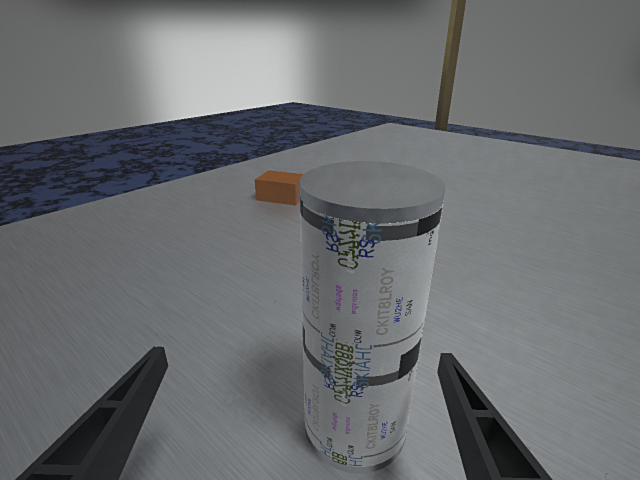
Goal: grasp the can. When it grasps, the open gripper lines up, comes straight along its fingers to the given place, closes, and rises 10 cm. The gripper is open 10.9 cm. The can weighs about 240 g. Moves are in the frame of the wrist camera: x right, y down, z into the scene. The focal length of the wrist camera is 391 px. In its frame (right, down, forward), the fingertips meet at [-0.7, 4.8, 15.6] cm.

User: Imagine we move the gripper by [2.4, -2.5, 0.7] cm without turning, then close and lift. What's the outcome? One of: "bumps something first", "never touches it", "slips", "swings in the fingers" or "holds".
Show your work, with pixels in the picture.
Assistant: Open fingertips: [228, 292] and [490, 297]
Their height above the table: 8.6 cm
Way in: clear.
The fingers overlap it by 2.2 cm from their tips.
Width at the pads: 5.1 cm
Once gripped, the pads press on it about 10° from head-on.
Weight: about 240 g
Center of mass: [361, 323]
The pads can hold that.
Answer: holds

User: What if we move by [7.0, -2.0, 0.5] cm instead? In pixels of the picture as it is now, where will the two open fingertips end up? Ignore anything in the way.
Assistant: [340, 305] and [607, 310]

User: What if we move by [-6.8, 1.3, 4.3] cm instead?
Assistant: [65, 356] and [278, 361]

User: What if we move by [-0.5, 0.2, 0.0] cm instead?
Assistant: [152, 360] and [425, 366]

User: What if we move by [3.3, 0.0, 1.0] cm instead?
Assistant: [251, 349] and [508, 354]

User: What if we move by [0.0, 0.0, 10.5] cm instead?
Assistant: [227, 309] and [390, 313]

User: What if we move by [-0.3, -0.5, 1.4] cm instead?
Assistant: [171, 336] and [421, 341]
